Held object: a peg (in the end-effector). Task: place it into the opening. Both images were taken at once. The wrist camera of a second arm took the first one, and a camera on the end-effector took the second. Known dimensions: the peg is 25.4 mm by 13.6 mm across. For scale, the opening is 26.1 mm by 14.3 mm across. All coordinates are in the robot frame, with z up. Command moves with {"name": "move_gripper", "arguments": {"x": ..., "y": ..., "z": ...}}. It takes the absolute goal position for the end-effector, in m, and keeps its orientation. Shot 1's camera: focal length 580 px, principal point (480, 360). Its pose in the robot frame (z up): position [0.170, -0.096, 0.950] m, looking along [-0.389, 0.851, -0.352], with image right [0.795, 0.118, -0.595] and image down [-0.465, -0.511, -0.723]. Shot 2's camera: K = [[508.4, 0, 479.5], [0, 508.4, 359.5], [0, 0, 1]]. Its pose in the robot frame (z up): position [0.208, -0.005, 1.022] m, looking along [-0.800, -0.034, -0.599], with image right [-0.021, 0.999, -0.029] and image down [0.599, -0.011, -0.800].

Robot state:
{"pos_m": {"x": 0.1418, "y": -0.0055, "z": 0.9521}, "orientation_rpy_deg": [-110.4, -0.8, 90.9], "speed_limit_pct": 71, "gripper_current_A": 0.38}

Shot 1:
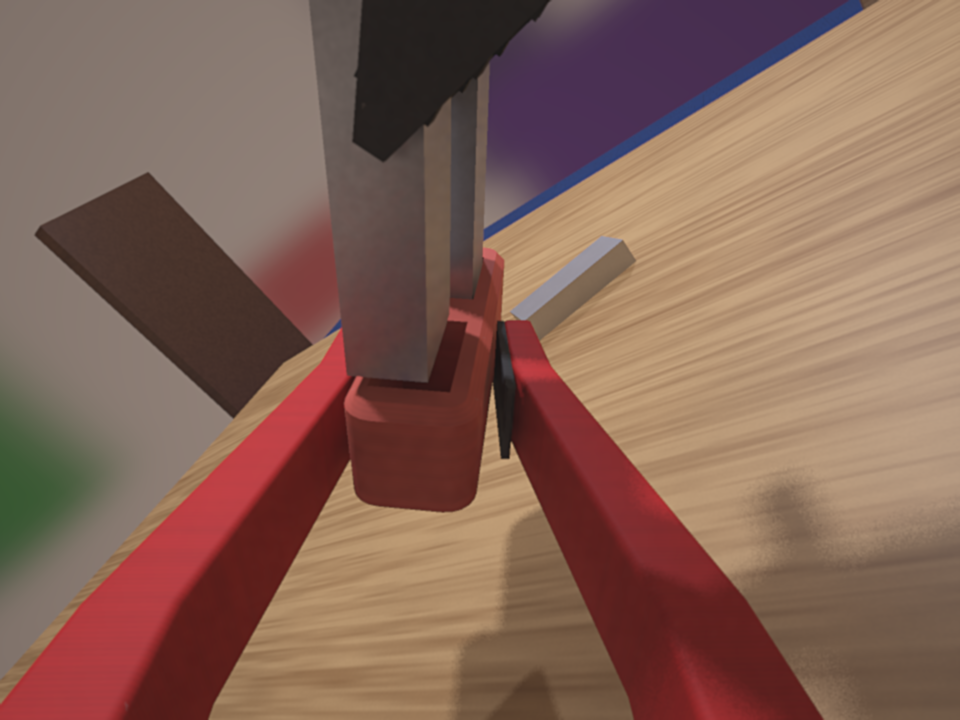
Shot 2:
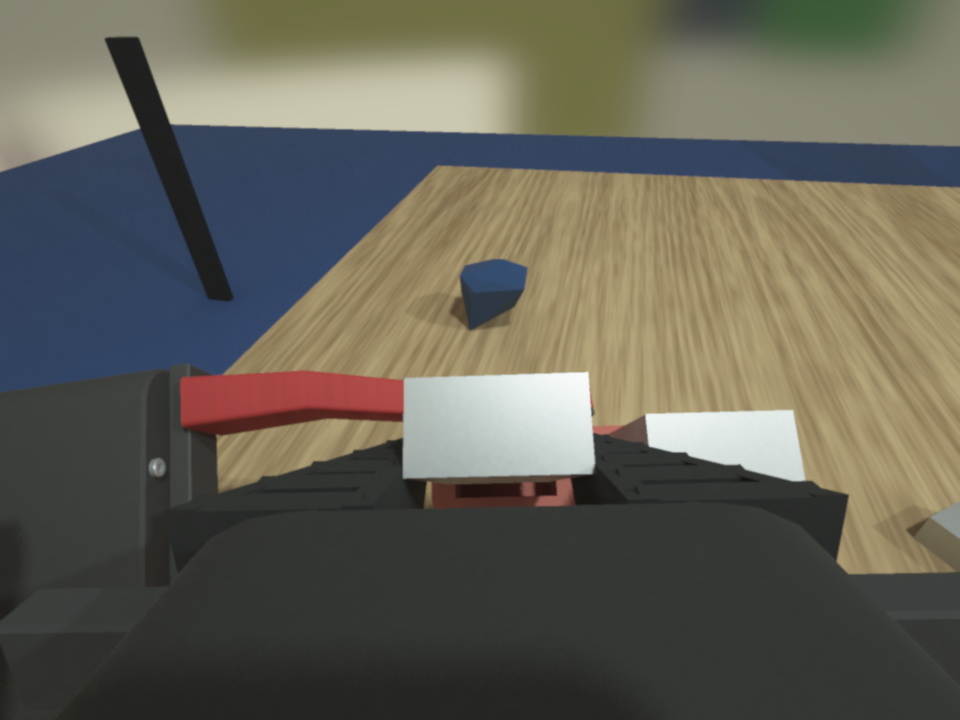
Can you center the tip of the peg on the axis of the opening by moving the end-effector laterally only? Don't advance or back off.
{"name": "move_gripper", "arguments": {"x": 0.1442, "y": -0.0034, "z": 0.9502}}
